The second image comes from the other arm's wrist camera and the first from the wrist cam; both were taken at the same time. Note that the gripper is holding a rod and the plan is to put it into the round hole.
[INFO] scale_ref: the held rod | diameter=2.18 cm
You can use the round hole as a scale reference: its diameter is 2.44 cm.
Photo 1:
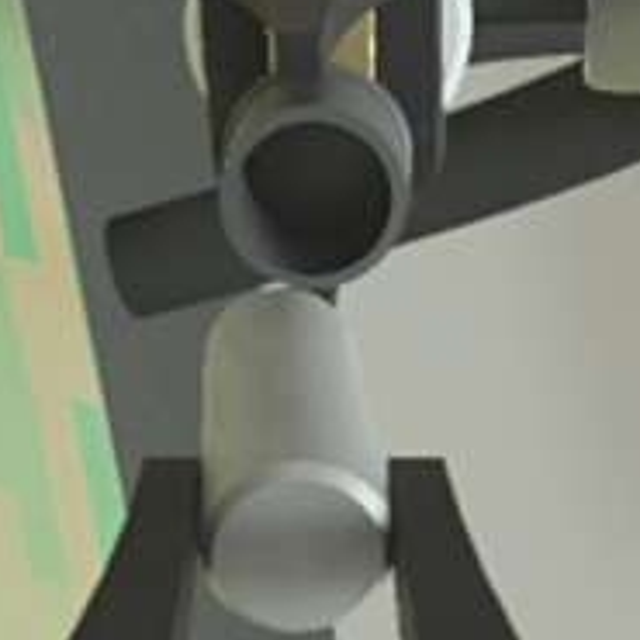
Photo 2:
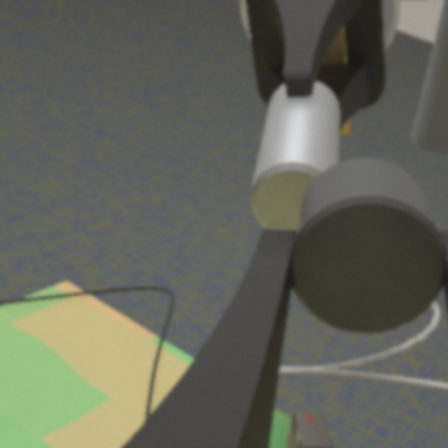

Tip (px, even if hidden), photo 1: [279, 354]
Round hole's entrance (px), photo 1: [312, 200]
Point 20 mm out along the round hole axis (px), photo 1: [308, 245]
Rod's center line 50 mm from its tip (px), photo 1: [295, 522]
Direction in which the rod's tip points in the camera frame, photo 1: [-0.05, -0.48, 0.88]
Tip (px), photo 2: [293, 203]
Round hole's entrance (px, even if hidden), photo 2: [364, 217]
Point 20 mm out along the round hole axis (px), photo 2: [361, 182]
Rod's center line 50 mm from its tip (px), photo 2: [303, 121]
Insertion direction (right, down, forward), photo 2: [0.04, 0.49, -0.87]
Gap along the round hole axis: 19.0 mm
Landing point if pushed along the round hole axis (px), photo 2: [289, 239]
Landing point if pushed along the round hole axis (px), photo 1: [285, 305]

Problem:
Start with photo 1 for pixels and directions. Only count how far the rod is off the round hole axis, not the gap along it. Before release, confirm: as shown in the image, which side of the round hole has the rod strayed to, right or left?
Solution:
Left

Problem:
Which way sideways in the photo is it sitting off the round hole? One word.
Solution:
left

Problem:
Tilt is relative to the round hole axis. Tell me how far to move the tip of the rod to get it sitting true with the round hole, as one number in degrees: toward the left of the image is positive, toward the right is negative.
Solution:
-5°

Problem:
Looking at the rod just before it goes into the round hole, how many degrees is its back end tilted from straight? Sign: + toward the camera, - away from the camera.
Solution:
+2°

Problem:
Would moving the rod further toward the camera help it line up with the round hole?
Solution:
Yes

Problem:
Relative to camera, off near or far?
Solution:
Far

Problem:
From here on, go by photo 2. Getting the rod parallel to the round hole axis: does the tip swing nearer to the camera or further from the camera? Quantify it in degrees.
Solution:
Nearer, 5°

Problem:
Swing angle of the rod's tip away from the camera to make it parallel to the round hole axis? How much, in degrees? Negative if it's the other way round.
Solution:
-5

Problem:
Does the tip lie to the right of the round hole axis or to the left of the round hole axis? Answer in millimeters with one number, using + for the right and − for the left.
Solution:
-16.7

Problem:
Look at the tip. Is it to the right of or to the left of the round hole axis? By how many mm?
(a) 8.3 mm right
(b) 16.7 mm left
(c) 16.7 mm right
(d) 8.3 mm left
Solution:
b
